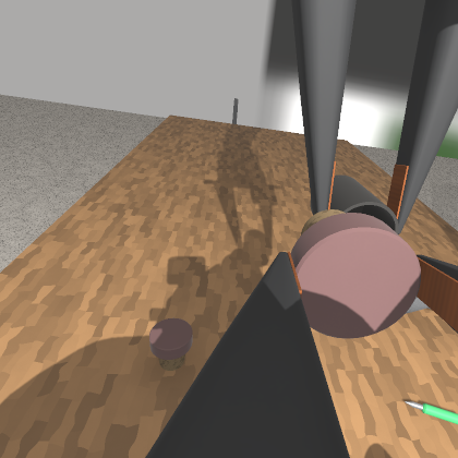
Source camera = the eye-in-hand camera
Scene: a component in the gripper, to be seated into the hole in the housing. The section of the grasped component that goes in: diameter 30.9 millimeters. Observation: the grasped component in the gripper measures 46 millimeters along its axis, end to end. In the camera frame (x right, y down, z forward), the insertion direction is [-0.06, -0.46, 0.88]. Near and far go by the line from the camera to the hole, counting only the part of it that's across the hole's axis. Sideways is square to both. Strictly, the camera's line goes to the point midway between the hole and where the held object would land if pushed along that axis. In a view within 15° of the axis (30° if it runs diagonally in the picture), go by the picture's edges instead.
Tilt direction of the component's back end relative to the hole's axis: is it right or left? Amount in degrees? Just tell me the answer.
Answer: 0°
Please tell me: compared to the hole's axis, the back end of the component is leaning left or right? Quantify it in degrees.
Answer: 0°
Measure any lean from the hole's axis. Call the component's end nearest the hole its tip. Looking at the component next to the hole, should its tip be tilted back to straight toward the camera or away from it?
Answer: Its tip should be tilted back toward the camera.
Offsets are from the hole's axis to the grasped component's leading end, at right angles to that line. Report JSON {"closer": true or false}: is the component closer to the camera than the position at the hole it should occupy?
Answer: {"closer": true}
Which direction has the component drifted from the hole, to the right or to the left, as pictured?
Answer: It has drifted to the left.
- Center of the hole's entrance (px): [363, 235]
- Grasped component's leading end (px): [329, 237]
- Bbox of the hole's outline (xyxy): [331, 205, 395, 262]
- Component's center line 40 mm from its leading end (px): [351, 280]
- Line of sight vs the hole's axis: 33°
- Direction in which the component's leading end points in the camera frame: [-0.02, -0.41, 0.91]
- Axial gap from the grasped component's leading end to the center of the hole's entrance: 5 mm
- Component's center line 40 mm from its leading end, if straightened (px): [356, 286]
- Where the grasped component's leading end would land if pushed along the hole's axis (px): [326, 232]
